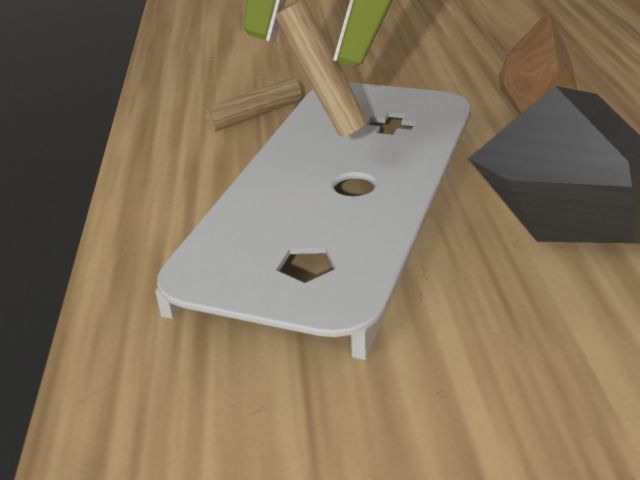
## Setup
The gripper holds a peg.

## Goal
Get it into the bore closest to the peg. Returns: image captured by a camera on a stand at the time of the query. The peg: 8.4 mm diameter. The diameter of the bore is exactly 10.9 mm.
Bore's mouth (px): (354, 183)
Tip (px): (353, 127)
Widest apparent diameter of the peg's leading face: 33 px
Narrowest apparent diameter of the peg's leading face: 8 px
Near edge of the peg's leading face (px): (351, 133)
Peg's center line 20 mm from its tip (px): (316, 57)
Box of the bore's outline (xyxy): [333, 173, 374, 194]
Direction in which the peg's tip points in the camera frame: [0.47, 0.81, 0.34]
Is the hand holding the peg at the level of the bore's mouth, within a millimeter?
No
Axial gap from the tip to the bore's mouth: 16 mm
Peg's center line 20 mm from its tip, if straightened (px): (350, 53)
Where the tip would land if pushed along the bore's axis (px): (355, 180)
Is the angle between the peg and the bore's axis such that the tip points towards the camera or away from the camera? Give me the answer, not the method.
Towards
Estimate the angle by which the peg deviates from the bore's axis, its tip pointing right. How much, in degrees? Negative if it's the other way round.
25
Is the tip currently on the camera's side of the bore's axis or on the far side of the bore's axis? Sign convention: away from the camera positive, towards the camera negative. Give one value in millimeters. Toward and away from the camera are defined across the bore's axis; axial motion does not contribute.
2
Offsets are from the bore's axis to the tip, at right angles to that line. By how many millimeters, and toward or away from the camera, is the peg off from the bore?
2 mm away from the camera.
